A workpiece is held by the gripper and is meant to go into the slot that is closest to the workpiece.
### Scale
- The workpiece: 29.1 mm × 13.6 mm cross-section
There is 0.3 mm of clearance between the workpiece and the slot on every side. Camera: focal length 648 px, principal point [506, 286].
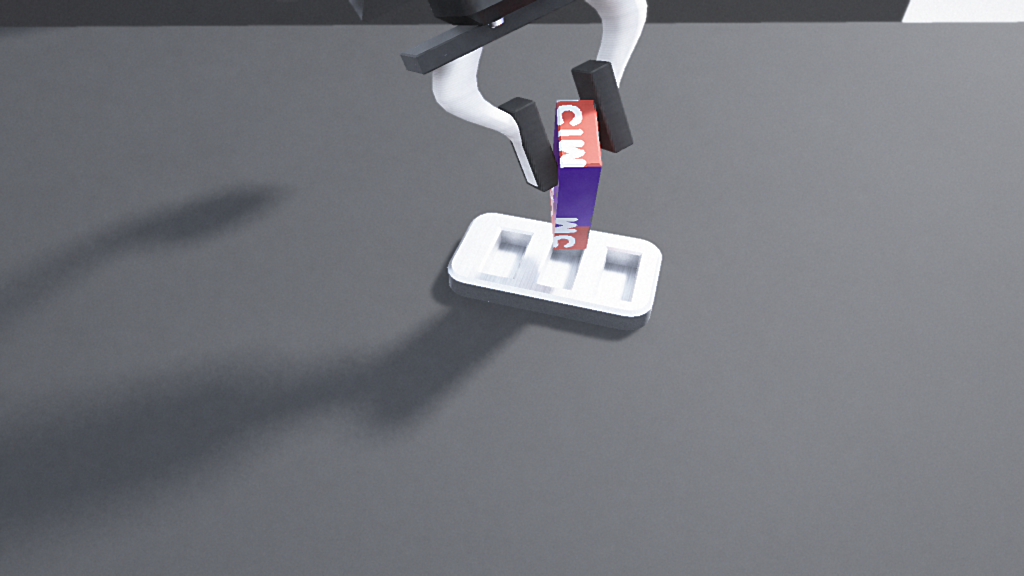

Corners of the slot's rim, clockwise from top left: [553, 237], [584, 243], [569, 288], [536, 281]
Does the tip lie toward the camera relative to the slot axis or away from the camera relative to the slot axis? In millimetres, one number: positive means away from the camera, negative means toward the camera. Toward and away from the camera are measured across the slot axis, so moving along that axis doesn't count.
+6.2
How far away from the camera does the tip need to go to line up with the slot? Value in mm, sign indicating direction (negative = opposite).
-6.2
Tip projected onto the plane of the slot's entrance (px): [565, 252]
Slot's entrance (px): [561, 261]
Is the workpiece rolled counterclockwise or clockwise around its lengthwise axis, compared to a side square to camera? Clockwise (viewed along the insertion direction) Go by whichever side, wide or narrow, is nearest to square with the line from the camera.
Counterclockwise
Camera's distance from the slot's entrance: 27.8 cm
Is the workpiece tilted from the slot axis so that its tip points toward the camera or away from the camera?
Away
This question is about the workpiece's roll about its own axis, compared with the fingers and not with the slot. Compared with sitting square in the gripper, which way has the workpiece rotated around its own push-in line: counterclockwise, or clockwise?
It has rotated clockwise, by 30 degrees.
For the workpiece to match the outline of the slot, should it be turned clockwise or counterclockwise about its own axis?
Clockwise
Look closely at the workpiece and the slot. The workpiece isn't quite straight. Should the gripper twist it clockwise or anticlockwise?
clockwise
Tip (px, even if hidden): [567, 220]
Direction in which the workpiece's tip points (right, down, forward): [0.02, 0.46, 0.89]
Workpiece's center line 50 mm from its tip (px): [577, 140]
